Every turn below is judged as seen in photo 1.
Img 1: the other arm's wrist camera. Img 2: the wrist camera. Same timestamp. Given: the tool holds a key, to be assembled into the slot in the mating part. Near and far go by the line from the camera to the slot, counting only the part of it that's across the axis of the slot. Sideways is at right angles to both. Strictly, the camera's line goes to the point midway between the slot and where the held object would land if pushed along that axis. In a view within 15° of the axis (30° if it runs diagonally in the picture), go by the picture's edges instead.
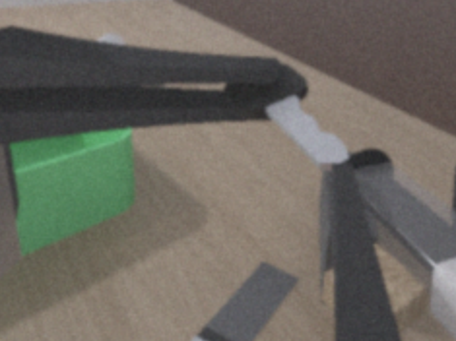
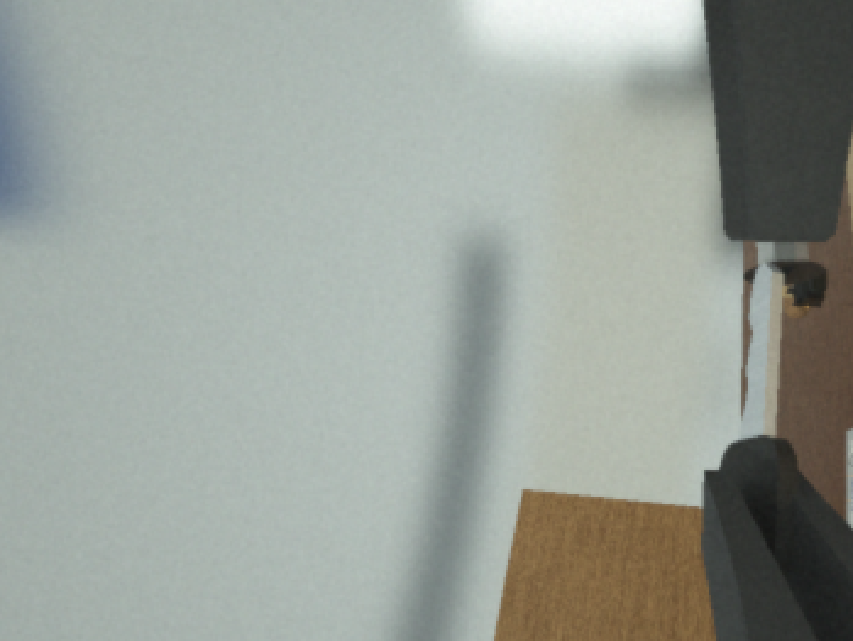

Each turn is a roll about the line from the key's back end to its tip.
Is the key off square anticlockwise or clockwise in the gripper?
Anticlockwise

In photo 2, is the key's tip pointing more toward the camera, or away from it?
Away

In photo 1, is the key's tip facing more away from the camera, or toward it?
Toward

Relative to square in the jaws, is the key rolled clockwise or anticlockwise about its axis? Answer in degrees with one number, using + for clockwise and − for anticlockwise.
-15
